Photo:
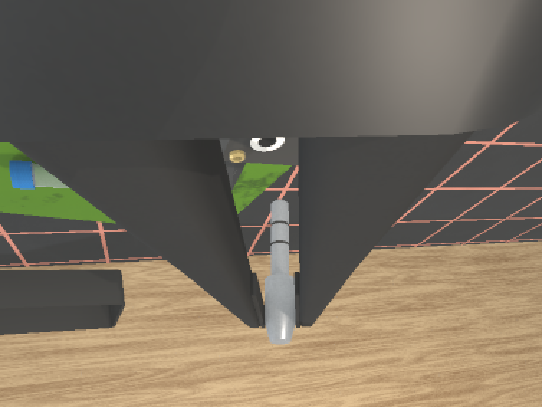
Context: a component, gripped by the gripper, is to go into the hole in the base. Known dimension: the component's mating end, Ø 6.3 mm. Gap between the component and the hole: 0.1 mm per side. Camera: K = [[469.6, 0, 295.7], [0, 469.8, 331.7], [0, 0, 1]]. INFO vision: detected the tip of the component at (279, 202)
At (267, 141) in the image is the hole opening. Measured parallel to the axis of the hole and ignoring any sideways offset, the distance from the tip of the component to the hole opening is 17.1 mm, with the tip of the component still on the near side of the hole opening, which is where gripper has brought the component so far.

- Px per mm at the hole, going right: 2.9
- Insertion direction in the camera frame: [-0.16, -0.97, 0.16]
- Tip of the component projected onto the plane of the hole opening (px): (272, 159)
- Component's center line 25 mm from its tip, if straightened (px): (290, 267)
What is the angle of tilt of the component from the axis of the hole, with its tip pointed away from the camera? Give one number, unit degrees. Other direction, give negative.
+6
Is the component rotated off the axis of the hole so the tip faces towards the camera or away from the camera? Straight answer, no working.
Away
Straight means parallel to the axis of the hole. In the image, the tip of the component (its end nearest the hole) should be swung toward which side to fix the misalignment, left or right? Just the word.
left
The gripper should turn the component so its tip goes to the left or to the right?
So the tip goes to the left.
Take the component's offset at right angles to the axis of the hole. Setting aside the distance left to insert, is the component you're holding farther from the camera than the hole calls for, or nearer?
Farther
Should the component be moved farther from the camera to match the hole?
No
